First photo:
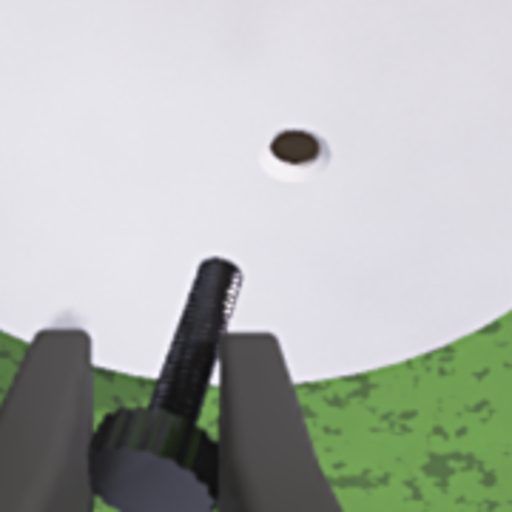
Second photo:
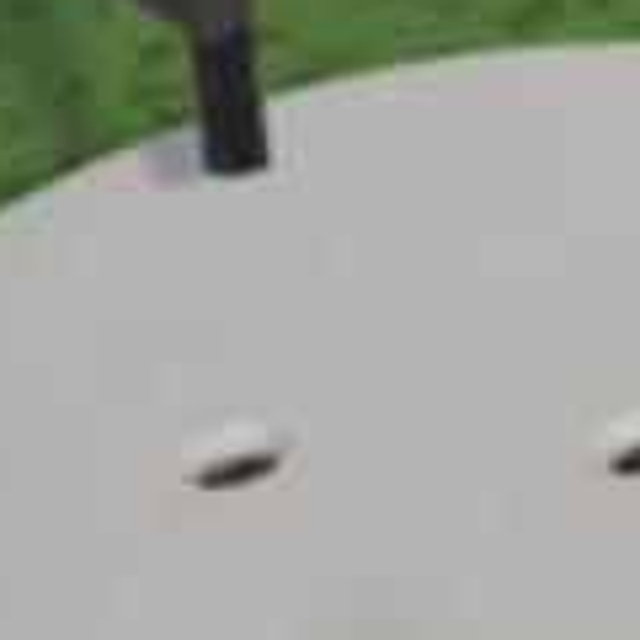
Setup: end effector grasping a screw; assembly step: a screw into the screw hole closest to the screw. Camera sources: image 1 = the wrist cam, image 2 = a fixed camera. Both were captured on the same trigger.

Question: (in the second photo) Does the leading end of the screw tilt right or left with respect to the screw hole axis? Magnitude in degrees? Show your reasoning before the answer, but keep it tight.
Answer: Leading end at (237, 166)
10 mm back along its center line: (221, 52)
If it were straight, that would be at (207, 62)
The difference has a component of 16.3 px right
At about 12.07 px/mm, that's 16.3 / 12.07 = 1.4 mm
Its back end leans asin(1.4 / 10) = 8° that way, so its leading end points left
Answer: Left, 8°
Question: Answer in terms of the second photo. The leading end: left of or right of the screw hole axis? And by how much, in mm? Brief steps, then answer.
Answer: Leading end at (237, 166), screw hole at (232, 456)
Gap along the axis ≈ 23.5 mm
Pushed straight in, it lands at (305, 402)
Its miss has a component of 85.0 px right
Scale that way ≈ 11.68 px/mm
Offset = 85.0 / 11.68 = 7.3 mm
Answer: Right, 7.3 mm
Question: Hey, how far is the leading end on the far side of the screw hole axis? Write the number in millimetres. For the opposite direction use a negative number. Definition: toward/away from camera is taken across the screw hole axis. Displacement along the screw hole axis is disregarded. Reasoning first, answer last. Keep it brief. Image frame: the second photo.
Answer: The second photo: leading end at (237, 166), screw hole at (232, 456)
The first photo: leading end at (221, 271), screw hole at (294, 155)
Let g be the gap along the axis, d the offset away from the second photo's camera, and s the offset to the right in the second photo
s ≈ 7.3 mm
In the second photo it looks 23.0 mm out along the axis: 0.87 g + 0.5 d = 23.0
In the first photo it looks -9.0 mm across the axis (right is positive): -0.67 d - 0.75 s = -9.0
Solving: g = 23.4 mm, d = 5.3 mm
Answer: 5.3
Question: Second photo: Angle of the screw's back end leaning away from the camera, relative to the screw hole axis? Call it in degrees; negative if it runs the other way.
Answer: 8
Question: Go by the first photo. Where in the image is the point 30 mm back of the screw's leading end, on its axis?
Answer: (149, 481)
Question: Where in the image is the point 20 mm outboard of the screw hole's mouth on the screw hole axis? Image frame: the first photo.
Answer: (294, 257)
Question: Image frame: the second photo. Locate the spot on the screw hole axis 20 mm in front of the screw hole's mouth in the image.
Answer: (173, 255)
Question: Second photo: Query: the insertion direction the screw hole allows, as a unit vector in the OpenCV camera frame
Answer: [0.20, 0.78, 0.59]
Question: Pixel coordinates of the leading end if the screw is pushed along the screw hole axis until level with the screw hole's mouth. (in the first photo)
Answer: (230, 150)
